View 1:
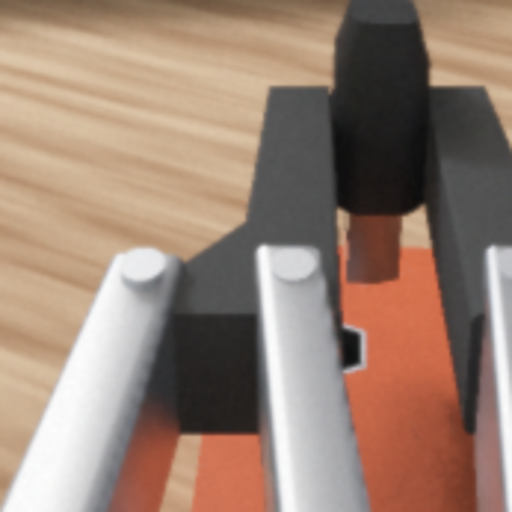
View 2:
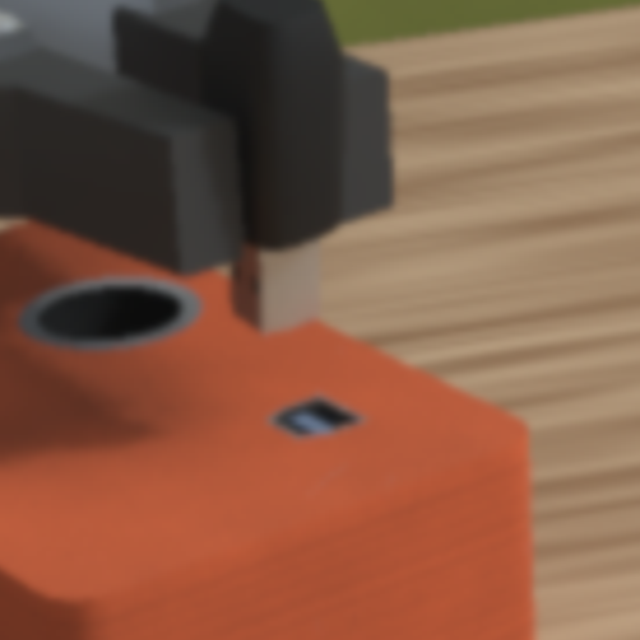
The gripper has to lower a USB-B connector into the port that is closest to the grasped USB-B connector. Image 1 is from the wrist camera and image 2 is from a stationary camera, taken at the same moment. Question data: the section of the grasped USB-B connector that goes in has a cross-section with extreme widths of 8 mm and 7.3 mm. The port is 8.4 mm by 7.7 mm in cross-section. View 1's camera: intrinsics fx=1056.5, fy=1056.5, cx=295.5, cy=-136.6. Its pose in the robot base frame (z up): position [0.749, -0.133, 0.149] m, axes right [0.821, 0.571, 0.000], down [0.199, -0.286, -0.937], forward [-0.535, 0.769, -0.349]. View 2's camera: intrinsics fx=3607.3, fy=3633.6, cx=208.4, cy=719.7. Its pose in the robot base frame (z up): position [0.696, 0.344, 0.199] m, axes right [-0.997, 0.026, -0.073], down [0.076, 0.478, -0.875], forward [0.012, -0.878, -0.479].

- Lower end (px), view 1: [370, 267]
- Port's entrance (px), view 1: [334, 348]
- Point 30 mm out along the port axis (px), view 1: [337, 173]
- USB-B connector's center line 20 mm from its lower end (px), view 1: [377, 135]
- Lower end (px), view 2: [272, 314]
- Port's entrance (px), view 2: [313, 418]
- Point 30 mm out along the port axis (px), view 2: [297, 167]
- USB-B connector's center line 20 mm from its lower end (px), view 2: [271, 152]
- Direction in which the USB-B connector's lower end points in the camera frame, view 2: [0.01, 0.81, 0.59]
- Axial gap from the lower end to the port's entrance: 0.0142 m
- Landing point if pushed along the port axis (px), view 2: [280, 431]
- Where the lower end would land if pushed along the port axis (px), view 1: [368, 347]
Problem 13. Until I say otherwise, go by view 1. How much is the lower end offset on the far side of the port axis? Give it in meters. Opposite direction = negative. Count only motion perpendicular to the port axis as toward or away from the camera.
0.0005
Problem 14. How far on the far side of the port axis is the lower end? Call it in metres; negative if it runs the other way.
0.0005
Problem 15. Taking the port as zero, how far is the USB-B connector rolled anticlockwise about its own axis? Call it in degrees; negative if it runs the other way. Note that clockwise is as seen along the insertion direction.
2
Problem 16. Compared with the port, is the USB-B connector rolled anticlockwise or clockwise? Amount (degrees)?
2 degrees anticlockwise
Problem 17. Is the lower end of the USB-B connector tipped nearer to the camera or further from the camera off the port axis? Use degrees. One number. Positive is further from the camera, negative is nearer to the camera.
-8
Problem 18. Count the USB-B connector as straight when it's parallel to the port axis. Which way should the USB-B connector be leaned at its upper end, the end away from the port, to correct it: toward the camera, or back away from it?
Toward the camera
